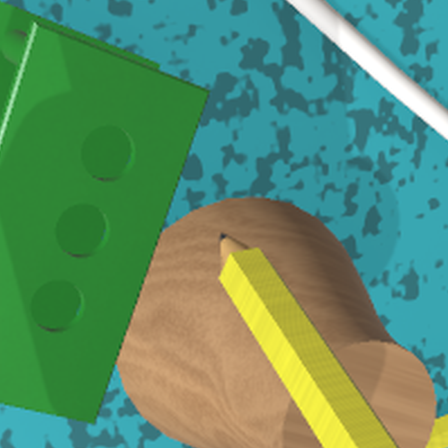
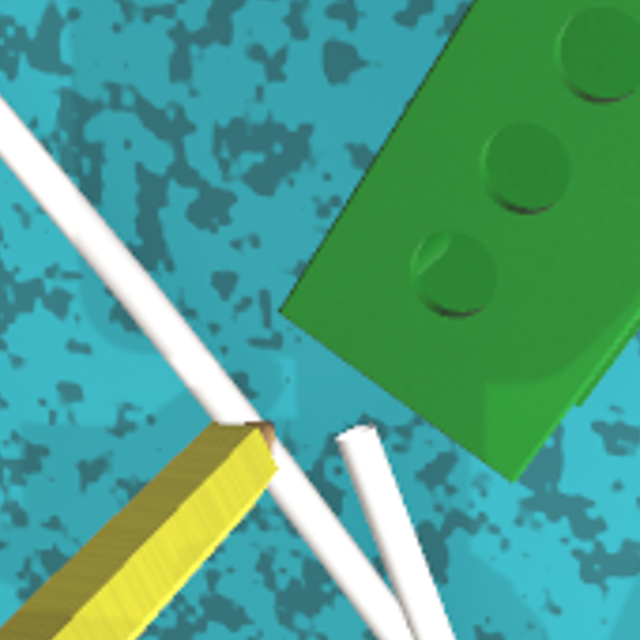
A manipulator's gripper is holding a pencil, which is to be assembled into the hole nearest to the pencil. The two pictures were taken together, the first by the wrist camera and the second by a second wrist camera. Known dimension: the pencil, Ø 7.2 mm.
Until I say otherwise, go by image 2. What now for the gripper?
Tilt the pencil's rear end 8° left and 7° down in the image, pivoting on its leading end. Shift the pencil 1 mm right and 1 mm down in the image. Then push it straight in.
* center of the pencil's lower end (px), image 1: (222, 235)
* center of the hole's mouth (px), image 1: (108, 153)
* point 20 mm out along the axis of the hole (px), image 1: (155, 186)
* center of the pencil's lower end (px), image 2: (269, 424)
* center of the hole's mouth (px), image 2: (452, 274)
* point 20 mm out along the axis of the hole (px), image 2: (375, 345)
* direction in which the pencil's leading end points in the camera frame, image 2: [0.37, -0.36, 0.86]
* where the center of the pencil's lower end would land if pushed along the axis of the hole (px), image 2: (447, 264)
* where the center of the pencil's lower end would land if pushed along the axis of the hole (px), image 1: (113, 158)
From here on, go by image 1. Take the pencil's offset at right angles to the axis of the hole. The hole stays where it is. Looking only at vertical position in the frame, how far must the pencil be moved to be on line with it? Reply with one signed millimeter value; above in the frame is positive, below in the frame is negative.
+1 mm
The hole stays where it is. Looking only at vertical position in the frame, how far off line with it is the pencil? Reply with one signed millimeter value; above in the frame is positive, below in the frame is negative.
-1 mm
